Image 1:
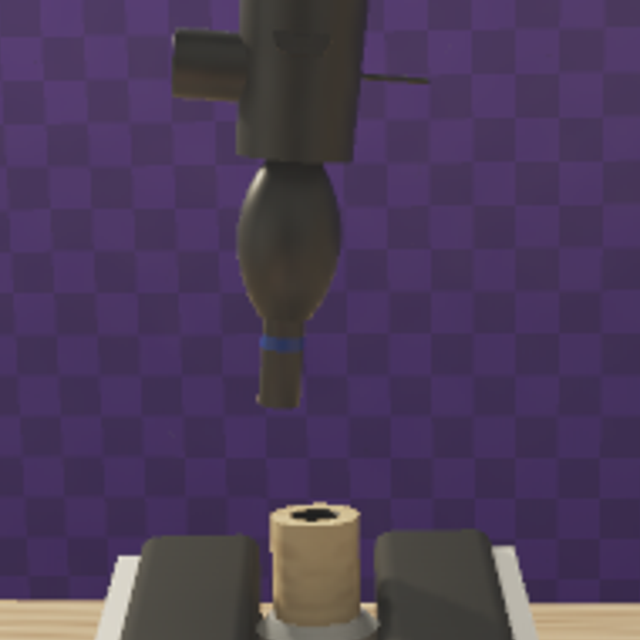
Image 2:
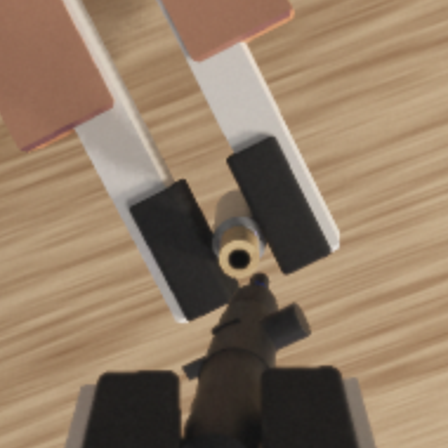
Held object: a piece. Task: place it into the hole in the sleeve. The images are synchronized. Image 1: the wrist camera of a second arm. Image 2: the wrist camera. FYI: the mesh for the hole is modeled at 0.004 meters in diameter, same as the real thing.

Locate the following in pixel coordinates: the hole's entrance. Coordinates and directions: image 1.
[314, 514]
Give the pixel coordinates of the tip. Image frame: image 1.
[279, 404]
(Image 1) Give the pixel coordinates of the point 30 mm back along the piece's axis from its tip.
[302, 38]
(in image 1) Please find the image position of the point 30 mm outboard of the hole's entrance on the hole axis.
[306, 149]
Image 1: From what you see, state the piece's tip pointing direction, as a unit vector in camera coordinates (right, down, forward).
[-0.08, 0.98, 0.19]
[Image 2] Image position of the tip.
[259, 281]
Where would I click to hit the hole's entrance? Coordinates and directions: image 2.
[239, 259]
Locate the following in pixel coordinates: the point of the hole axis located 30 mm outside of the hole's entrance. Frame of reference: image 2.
[238, 324]
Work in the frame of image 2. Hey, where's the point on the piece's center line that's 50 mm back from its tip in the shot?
[227, 418]
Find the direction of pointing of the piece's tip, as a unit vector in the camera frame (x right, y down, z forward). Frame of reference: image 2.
[0.07, -0.34, 0.94]
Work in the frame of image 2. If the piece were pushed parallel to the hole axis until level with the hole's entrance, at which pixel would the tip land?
[259, 264]
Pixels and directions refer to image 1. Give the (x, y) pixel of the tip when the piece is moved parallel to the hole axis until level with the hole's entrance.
[281, 508]
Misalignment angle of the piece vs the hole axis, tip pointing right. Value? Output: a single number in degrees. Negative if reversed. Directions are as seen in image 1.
-5.0
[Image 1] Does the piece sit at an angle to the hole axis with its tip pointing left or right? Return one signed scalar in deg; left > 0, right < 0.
5.0
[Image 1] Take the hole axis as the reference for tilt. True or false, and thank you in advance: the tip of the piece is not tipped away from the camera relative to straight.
False
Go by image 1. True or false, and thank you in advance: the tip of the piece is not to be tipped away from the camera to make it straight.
True
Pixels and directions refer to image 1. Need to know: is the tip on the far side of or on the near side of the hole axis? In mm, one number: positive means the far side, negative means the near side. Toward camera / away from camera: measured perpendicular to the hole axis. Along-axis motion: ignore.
2.6
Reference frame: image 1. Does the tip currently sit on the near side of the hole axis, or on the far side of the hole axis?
far side
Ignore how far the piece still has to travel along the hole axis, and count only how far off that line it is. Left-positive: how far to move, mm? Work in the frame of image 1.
-2.7 mm
